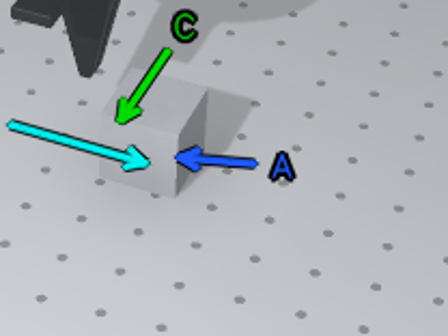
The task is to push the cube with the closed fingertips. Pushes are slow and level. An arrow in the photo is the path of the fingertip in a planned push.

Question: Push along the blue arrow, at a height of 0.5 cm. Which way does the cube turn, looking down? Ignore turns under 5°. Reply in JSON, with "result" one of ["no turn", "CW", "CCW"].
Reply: {"result": "no turn"}
